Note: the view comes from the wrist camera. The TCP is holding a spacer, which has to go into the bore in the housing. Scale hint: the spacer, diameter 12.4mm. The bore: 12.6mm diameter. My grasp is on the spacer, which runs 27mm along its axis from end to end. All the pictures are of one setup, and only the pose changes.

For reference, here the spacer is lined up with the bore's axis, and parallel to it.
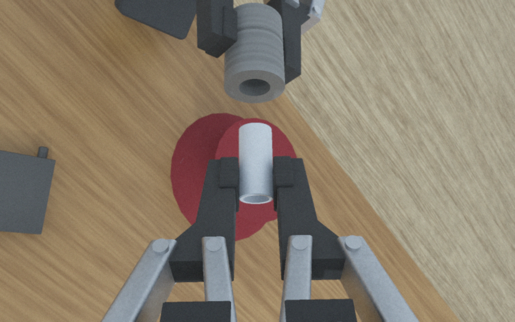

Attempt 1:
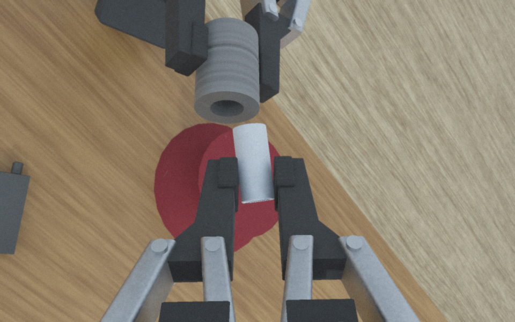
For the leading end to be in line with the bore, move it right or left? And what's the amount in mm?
Left, 8 mm

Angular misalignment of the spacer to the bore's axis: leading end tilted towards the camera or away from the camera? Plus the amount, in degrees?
Towards, 13°

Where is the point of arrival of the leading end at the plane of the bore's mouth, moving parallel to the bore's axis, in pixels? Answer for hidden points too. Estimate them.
(249, 111)

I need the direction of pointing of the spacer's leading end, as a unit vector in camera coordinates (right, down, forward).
[-0.13, -0.98, 0.15]

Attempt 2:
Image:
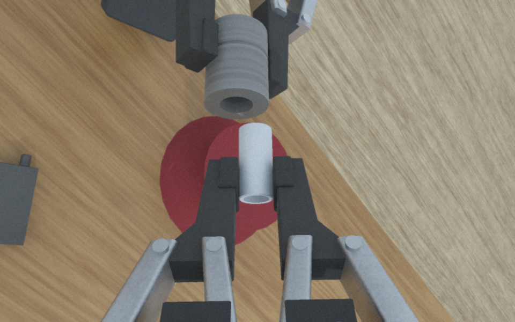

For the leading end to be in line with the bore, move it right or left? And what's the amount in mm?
Left, 7 mm

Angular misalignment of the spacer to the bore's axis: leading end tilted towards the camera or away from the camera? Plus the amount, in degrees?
Away, 1°

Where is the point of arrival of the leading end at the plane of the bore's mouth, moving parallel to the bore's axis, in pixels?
(255, 110)

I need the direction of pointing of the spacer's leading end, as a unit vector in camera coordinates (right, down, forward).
[-0.02, -0.93, 0.37]

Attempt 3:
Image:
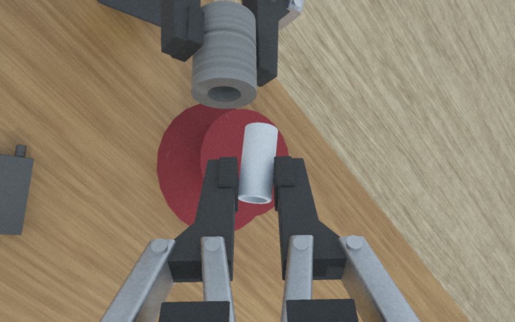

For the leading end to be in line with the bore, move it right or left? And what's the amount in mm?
Left, 14 mm

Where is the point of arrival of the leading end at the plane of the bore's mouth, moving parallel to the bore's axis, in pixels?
(260, 101)

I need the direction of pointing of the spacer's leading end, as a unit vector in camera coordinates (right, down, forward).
[0.10, -0.95, 0.31]

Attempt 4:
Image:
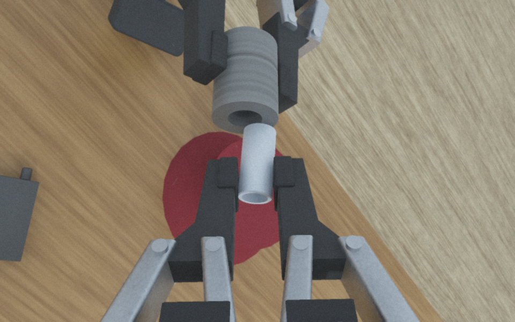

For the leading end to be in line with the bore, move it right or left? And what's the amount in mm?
Left, 6 mm

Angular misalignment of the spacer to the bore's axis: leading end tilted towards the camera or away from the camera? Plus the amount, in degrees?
Away, 4°

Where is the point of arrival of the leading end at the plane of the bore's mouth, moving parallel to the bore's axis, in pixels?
(259, 130)

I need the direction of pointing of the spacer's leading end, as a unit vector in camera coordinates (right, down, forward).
[0.07, -0.89, 0.45]

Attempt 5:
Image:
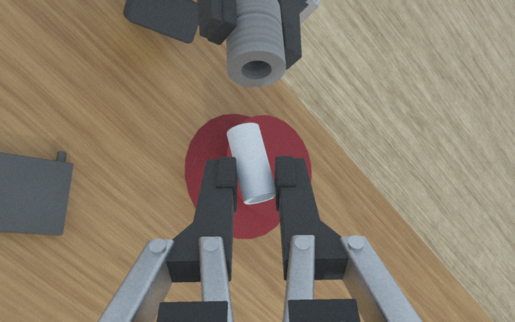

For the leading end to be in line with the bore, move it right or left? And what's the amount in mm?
Right, 7 mm

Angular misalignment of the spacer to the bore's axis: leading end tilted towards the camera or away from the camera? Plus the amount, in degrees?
Towards, 8°

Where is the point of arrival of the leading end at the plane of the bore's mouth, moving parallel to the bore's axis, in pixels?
(240, 67)

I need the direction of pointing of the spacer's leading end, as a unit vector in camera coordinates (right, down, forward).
[-0.25, -0.93, 0.27]
